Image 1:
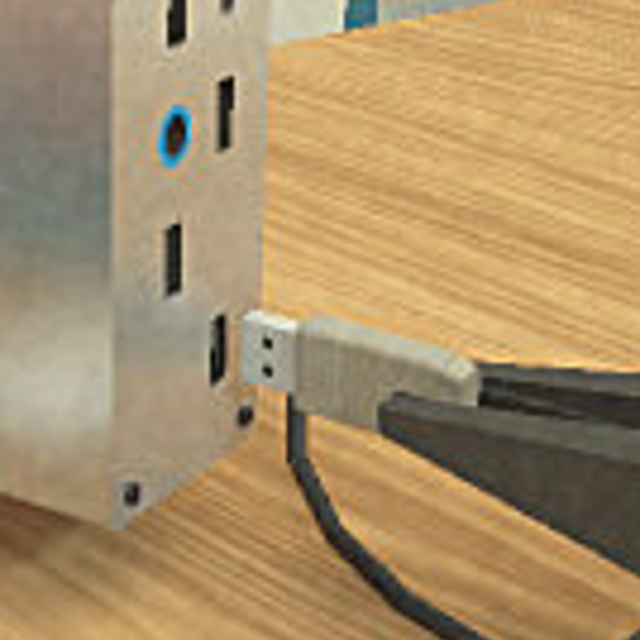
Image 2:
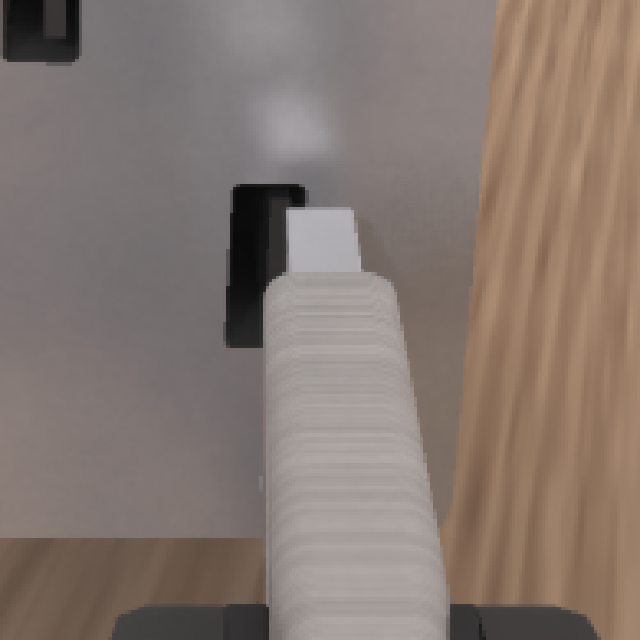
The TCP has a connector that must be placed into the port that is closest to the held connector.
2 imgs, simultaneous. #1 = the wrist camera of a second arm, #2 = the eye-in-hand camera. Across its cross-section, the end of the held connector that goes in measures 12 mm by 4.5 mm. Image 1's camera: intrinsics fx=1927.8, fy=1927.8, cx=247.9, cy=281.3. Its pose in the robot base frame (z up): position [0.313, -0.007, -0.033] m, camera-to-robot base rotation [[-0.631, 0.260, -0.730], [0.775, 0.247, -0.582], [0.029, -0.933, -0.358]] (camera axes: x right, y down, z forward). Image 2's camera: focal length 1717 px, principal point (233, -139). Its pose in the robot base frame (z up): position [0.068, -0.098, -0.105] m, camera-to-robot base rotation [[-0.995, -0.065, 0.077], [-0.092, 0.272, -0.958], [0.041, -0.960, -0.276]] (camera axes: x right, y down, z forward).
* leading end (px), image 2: (318, 288)
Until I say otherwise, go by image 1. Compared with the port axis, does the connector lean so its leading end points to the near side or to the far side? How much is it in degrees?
far side, 3°
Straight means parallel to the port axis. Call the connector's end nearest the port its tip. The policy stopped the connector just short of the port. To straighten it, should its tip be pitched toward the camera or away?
Its tip should be pitched toward the camera.
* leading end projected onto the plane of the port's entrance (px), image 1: (228, 339)
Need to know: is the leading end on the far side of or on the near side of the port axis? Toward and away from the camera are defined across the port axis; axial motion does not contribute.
far side
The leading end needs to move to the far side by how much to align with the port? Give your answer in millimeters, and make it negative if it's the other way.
-2.6
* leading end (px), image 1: (246, 344)
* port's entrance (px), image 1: (218, 348)
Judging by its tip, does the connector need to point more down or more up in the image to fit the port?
down
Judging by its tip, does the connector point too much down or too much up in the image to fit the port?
up
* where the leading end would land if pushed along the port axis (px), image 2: (312, 259)
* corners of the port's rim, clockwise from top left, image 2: (231, 183), (307, 184), (297, 348), (224, 348)
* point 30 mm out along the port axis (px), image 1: (371, 388)
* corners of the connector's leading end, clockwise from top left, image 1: (239, 317), (254, 308), (253, 370), (239, 379)
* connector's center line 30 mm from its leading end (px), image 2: (346, 597)
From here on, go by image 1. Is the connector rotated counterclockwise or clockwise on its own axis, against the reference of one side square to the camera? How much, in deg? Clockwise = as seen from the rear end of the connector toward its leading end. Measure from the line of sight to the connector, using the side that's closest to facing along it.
Unclear from this view: probably between 16° counterclockwise and 49° counterclockwise. A closer look or another angle would help.
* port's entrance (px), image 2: (265, 267)
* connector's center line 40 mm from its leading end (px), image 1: (448, 402)
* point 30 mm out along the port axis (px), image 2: (311, 558)
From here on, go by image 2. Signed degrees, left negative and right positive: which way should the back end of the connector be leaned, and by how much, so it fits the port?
+3°
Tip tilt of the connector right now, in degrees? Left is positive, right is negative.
-3°
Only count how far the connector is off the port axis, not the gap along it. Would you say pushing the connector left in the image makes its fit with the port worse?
No
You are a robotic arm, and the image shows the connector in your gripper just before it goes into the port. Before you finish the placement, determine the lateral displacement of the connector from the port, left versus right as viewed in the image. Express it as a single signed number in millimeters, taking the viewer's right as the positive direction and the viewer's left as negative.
+3.3 mm
